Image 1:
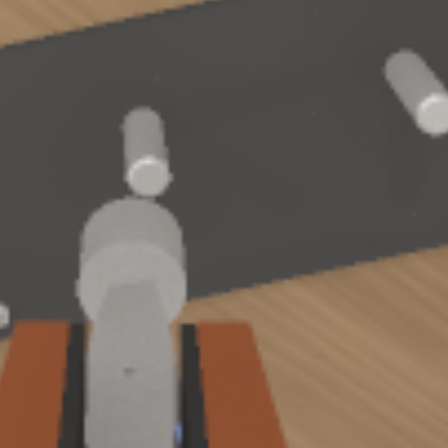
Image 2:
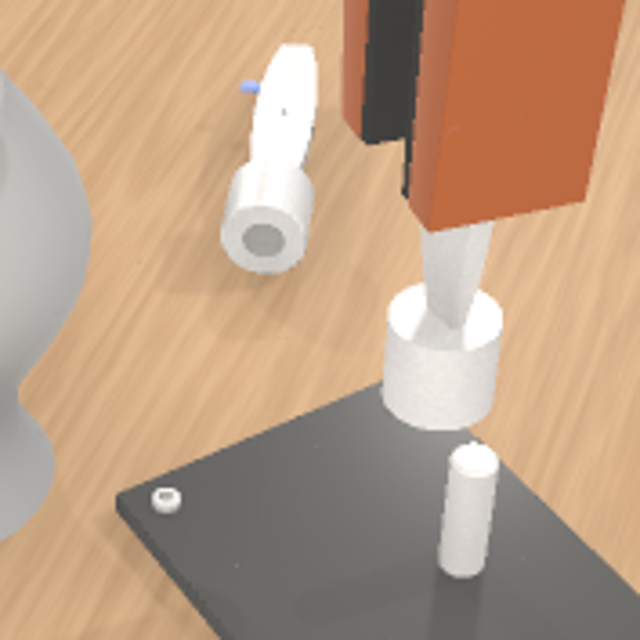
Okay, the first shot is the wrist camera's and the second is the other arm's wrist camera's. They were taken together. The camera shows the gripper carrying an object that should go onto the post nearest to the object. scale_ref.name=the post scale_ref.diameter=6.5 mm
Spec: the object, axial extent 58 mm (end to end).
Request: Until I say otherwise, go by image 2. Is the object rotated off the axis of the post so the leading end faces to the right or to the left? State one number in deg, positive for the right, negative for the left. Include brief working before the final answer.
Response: Leading end at [437, 396]
20 mm back along its center line: [450, 270]
If it were straight, that would be at [450, 275]
The difference has a component of 1.1 px to the left
At about 8.18 px/mm, that's 1.1 / 8.18 = 0.1 mm
Its tail end leans asin(0.1 / 20) = 0° that way
Answer: 0
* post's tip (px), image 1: [148, 179]
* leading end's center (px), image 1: [132, 242]
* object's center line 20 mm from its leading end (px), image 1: [132, 317]
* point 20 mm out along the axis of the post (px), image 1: [156, 244]
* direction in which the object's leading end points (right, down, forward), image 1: [0.00, -0.31, 0.95]
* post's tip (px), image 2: [475, 456]
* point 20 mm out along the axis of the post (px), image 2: [490, 342]
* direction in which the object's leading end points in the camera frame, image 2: [-0.01, 0.72, 0.69]
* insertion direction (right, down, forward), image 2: [-0.01, 0.69, 0.72]
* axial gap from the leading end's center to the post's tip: 9.9 mm
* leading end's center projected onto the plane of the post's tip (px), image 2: [431, 451]
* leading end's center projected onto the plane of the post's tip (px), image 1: [129, 210]
